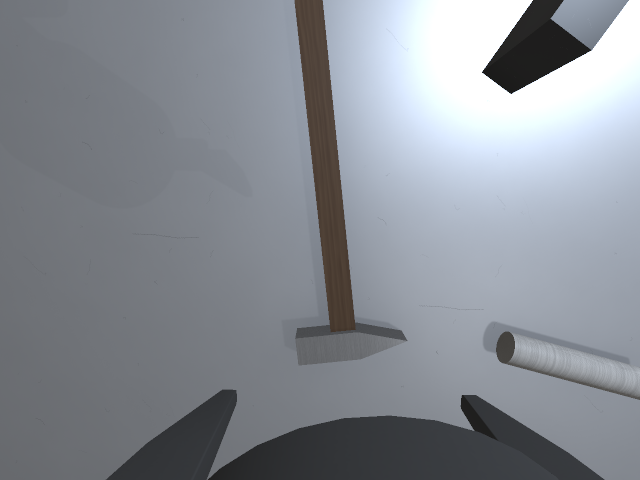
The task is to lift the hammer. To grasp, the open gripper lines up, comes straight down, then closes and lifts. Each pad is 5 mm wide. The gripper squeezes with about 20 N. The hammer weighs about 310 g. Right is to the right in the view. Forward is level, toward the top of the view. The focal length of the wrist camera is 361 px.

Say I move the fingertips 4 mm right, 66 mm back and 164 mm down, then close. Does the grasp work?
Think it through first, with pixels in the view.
Open fingertips: [292, 361] and [386, 363]
Their height above the table: 13 mm
Way in: clear.
The fingers overlap it by 9 mm from their tips.
They only catch its edge, so the first finger pushes it aside.
Answer: No

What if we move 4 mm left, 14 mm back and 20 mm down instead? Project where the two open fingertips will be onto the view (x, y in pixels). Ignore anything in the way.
[239, 401] and [430, 405]

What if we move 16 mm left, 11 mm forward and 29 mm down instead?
[214, 333] and [398, 337]

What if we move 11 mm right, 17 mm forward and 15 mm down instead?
[273, 330] and [476, 334]

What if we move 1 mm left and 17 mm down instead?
[244, 371] and [441, 375]

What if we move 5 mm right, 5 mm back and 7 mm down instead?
[256, 398] and [468, 402]

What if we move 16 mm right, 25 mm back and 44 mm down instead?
[295, 395] and [457, 399]

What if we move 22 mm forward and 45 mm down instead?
[258, 295] and [426, 299]

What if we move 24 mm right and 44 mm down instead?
[310, 344] and [476, 348]
